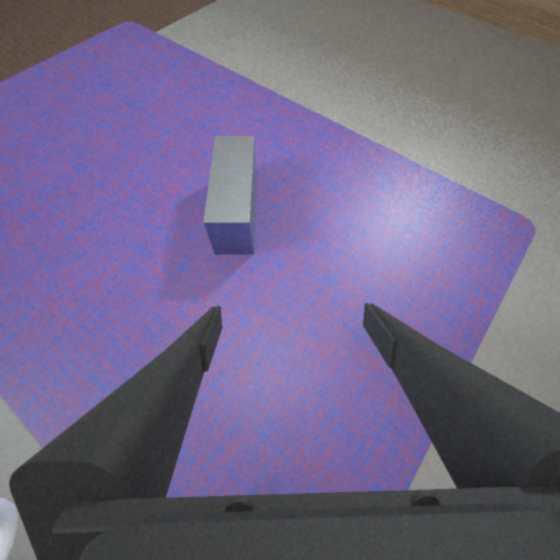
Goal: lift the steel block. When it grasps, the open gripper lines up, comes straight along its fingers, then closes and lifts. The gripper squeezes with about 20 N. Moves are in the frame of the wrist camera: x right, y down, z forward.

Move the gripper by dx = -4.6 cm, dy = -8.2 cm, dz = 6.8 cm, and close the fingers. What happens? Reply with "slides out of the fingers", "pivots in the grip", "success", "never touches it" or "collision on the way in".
slides out of the fingers

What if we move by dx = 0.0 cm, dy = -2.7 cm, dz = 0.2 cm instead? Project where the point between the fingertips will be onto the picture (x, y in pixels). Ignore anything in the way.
[292, 266]

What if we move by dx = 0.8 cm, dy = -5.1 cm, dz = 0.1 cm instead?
[308, 224]
